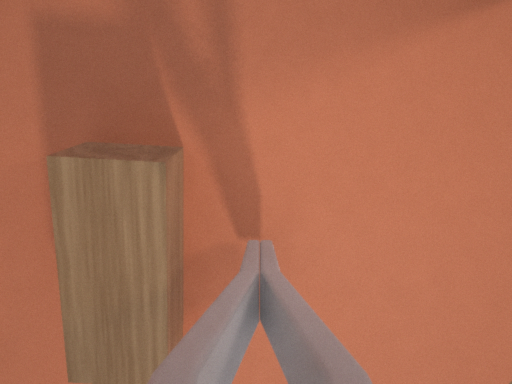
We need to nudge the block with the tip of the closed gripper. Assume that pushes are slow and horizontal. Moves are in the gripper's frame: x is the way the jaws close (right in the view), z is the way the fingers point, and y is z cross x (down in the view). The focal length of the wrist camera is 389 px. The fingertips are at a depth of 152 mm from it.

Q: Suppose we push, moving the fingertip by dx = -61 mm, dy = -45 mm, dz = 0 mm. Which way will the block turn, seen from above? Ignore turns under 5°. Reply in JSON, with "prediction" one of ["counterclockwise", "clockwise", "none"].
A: {"prediction": "counterclockwise"}

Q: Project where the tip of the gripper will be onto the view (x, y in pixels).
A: [90, 149]

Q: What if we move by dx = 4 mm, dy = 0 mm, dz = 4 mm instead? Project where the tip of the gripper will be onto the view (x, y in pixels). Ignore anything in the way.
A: [269, 259]

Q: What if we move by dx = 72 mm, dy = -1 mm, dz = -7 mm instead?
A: [453, 271]
